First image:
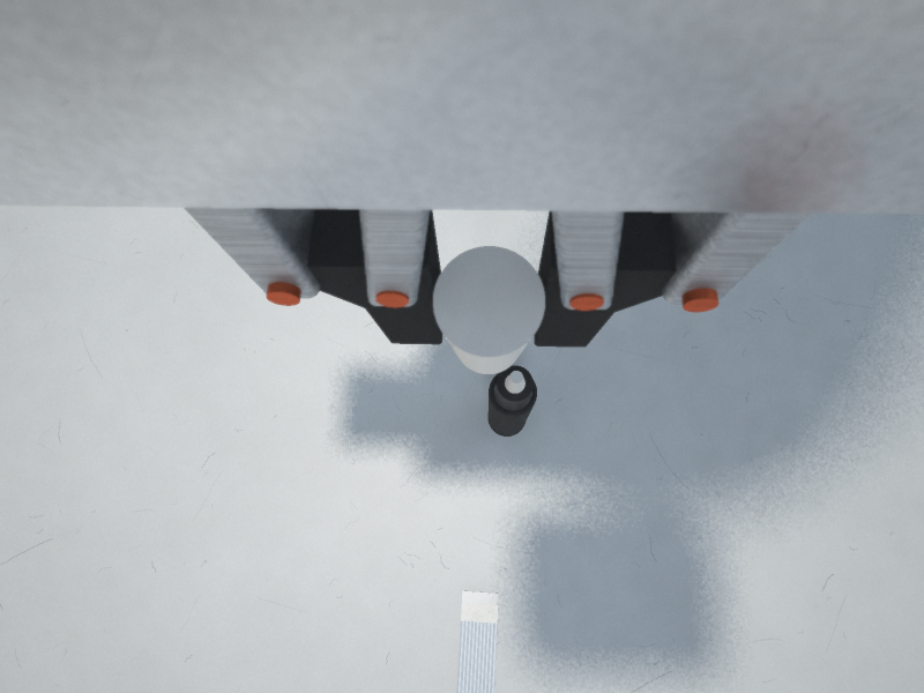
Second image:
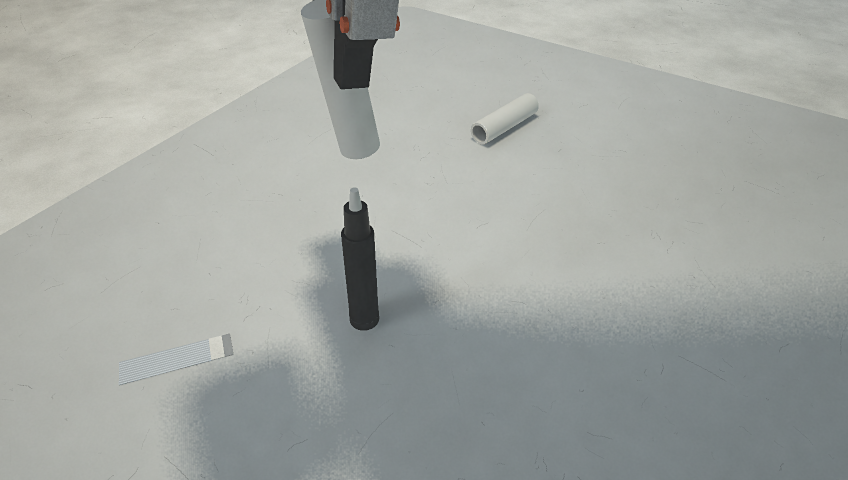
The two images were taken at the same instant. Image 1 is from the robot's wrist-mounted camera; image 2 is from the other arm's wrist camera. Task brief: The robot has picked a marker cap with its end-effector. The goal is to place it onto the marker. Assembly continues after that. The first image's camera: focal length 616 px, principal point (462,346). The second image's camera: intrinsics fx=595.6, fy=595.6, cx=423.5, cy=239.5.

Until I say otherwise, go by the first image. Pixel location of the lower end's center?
(488,340)
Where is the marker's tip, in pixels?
(516,376)
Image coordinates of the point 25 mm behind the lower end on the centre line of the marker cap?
(488,327)
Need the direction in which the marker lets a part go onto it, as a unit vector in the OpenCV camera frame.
[0.04, 0.24, 0.97]
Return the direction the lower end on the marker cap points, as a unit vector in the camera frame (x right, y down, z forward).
[0.04, 0.09, 1.00]
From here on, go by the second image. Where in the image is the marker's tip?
(354,189)
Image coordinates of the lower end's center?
(360,146)
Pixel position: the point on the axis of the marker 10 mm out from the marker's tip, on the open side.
(352,169)
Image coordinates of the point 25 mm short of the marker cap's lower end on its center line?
(346,92)
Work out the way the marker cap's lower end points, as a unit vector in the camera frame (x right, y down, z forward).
[0.13, 0.69, 0.71]
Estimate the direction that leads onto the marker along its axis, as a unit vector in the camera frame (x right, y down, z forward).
[-0.02, 0.74, 0.68]
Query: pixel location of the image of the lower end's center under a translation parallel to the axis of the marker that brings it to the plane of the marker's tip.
(362,176)
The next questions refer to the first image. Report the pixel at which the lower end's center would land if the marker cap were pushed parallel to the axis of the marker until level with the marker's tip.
(488,354)
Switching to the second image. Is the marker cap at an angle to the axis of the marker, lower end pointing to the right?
yes
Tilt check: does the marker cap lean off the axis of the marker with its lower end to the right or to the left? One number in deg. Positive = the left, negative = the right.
-9
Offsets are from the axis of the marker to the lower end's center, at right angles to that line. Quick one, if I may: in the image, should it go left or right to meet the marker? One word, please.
left
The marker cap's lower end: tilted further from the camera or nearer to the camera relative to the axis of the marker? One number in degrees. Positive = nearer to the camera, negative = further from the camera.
-2
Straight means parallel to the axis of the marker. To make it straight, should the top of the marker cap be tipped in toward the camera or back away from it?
It should be tipped 2 degrees back away from the camera.
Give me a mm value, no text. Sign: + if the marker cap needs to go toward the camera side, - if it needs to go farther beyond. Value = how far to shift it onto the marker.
8.7
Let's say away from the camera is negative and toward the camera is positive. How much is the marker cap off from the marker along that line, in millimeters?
-8.7 mm
